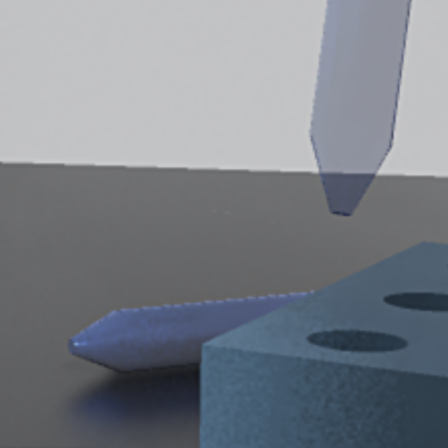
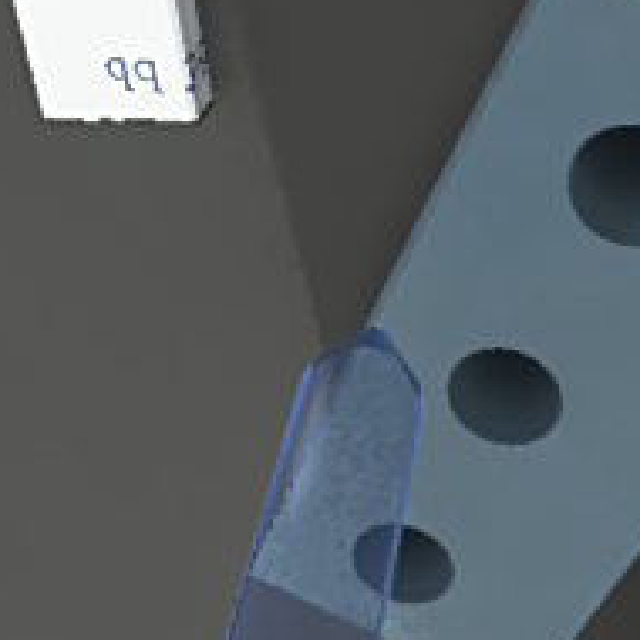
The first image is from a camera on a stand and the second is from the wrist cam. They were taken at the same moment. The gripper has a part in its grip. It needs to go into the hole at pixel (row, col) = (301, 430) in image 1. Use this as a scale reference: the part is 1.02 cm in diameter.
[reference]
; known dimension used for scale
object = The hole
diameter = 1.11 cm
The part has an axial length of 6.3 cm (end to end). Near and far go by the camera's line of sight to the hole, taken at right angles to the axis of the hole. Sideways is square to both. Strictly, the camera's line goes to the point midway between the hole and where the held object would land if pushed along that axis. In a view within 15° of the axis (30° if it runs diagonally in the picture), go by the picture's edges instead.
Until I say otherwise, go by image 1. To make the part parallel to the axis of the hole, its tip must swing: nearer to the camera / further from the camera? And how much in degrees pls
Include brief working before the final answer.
If it were straight, the part would be seen about 81° from end-on
It's seen about 83° from end-on
Its tail end leans 83 - 81 = 2° further from the camera, so its tip points nearer to the camera
=> further, 2°
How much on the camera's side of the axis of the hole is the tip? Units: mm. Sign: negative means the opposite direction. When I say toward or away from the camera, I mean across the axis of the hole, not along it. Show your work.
Image 1: tip at (340, 213), hole at (430, 301)
Image 2: tip at (376, 340), hole at (504, 397)
Let g be the gap along the axis, d the offset away from image 1's camera, and s the offset to the right in image 1
s ≈ -10.9 mm
In image 1 it looks 10.1 mm out along the axis: 0.98 g + 0.19 d = 10.1
In image 2 it looks -1.2 mm out along the axis: 0.6 g - 0.79 d - 0.11 s = -1.2
Solving: g = 8.5 mm, d = 9.5 mm
=> -9.5
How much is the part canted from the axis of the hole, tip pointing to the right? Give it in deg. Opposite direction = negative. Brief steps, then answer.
Tip at (340, 213)
20 mm back along its center line: (362, 54)
If it were straight, that would be at (343, 53)
The difference has a component of 18.6 px to the right
At about 8.16 px/mm, that's 18.6 / 8.16 = 2.3 mm
Its tail end leans asin(2.3 / 20) = 7° that way, so its tip points to the left
=> -7
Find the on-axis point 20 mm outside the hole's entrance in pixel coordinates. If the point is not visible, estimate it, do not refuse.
(432, 134)
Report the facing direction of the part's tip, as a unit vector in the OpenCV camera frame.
[-0.14, 0.99, -0.02]
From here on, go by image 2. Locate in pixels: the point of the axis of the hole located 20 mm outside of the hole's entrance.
(461, 532)
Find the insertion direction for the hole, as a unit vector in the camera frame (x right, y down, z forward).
[0.15, -0.68, 0.71]
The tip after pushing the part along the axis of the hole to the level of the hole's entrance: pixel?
(398, 288)
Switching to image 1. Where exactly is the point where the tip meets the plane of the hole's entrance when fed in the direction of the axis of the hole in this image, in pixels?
(339, 282)
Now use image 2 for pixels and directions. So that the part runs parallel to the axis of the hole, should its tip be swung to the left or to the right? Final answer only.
right
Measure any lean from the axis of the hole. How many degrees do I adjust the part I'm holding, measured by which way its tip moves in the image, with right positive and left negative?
6°
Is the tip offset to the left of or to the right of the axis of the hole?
left
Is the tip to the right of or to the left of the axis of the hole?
left
